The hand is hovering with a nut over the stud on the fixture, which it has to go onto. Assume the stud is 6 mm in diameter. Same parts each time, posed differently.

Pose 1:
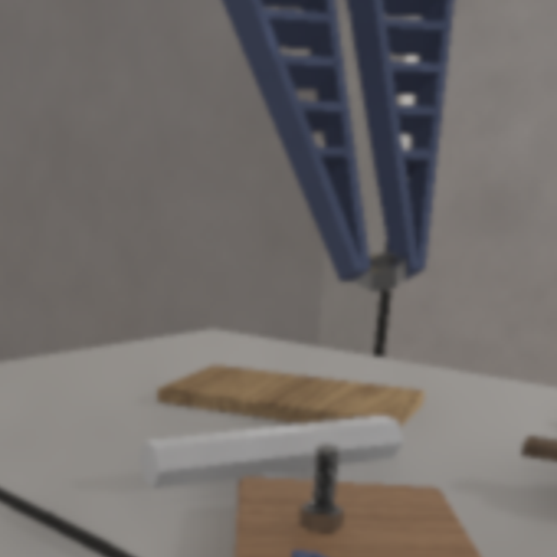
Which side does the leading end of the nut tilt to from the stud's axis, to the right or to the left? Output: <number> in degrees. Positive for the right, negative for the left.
7
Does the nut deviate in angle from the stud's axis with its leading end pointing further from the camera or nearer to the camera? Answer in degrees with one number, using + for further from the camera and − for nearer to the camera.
20
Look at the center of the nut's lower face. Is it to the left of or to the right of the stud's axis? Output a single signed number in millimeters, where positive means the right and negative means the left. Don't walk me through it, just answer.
8.6
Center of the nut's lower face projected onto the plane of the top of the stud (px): [363, 444]

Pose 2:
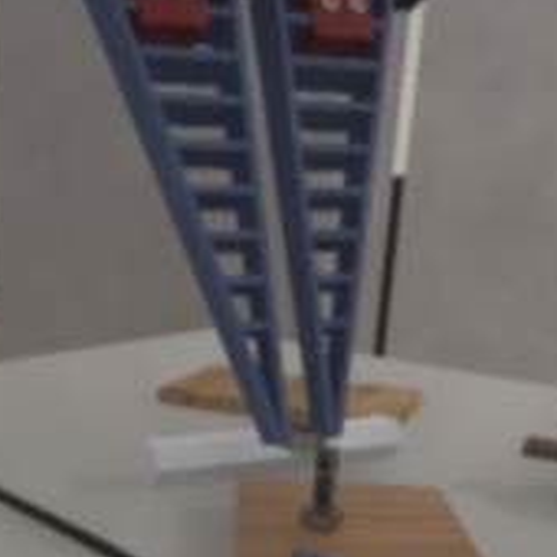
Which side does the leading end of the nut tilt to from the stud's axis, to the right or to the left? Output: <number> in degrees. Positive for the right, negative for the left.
0
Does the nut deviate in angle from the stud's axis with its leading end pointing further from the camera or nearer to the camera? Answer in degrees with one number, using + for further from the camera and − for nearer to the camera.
0
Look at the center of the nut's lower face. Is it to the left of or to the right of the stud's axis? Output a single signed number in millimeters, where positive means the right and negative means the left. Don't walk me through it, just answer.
-6.7
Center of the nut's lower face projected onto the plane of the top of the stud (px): [300, 449]
